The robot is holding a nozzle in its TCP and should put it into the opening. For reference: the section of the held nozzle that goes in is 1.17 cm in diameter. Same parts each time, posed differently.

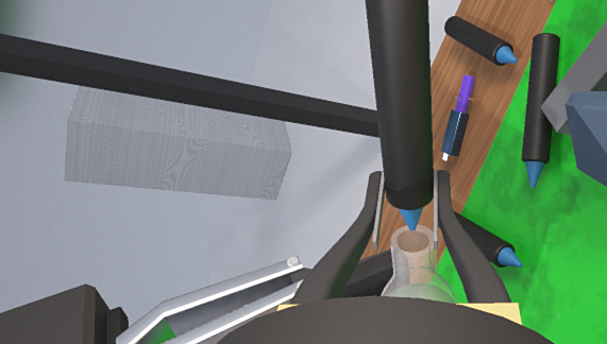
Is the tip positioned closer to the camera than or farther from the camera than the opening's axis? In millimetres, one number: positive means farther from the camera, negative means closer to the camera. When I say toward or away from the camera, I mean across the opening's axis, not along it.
0

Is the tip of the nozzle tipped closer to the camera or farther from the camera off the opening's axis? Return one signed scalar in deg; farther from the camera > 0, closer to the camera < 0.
0.0
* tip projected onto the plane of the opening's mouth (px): (413, 240)

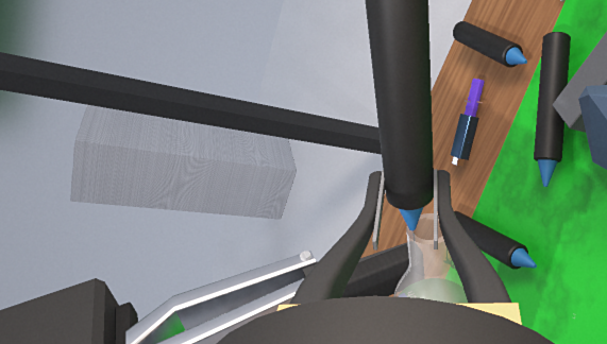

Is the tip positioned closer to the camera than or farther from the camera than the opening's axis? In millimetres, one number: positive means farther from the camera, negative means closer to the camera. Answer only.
0

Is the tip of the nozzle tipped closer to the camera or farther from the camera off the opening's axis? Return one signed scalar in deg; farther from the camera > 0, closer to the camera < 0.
2.4
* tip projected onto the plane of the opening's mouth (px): (412, 228)

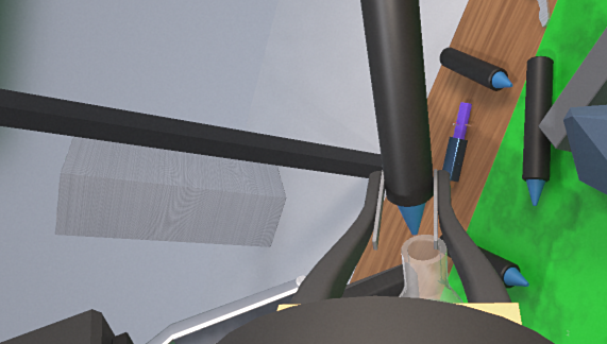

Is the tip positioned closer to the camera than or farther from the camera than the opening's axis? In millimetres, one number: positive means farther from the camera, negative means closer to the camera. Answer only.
-3

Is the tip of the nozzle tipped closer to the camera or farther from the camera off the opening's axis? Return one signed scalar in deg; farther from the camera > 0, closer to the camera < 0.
-5.7
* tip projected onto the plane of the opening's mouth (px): (416, 255)

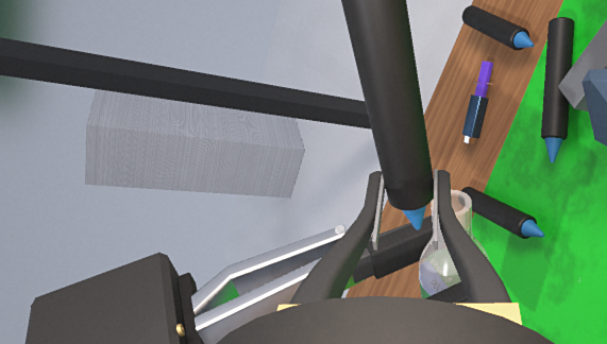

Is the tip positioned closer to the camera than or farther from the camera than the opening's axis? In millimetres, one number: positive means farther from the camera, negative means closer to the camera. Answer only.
-24

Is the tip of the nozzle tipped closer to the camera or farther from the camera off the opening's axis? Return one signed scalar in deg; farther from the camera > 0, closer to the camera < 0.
0.7
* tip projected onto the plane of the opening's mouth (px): (420, 248)

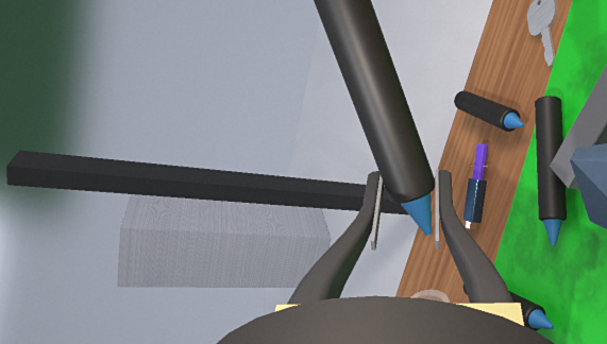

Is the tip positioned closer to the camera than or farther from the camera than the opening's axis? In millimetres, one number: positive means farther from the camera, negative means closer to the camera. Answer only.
-1

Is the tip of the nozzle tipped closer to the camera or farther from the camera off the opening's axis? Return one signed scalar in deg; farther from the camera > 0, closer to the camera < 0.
-14.2
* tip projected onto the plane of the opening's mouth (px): (442, 303)

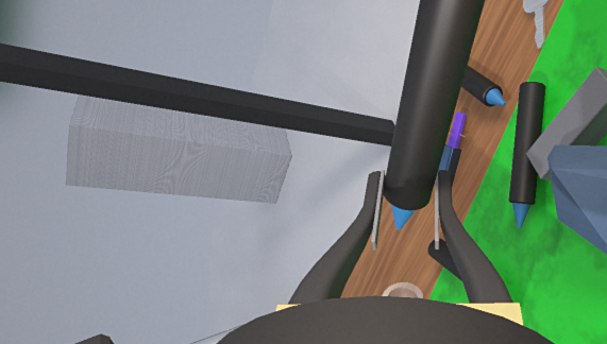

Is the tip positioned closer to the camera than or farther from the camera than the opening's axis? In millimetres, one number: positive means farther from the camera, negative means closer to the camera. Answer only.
3

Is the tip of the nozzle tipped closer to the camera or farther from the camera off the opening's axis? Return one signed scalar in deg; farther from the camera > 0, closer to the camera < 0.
1.8
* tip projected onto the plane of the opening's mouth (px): (404, 293)

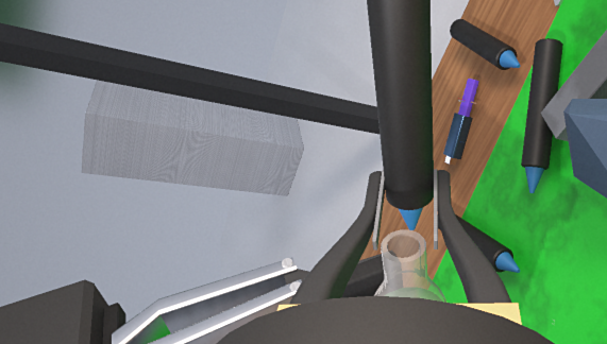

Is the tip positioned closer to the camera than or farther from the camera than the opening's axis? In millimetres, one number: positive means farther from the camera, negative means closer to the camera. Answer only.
0

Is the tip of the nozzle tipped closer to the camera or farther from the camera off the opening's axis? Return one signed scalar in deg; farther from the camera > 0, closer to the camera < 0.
0.3
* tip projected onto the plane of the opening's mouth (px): (413, 244)

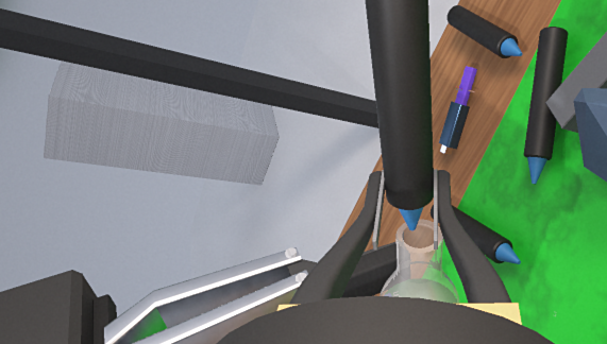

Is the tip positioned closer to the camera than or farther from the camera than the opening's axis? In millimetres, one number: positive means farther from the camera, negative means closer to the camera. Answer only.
3

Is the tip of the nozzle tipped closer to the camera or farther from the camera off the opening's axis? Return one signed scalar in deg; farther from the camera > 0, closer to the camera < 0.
-1.2
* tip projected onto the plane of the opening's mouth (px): (412, 228)
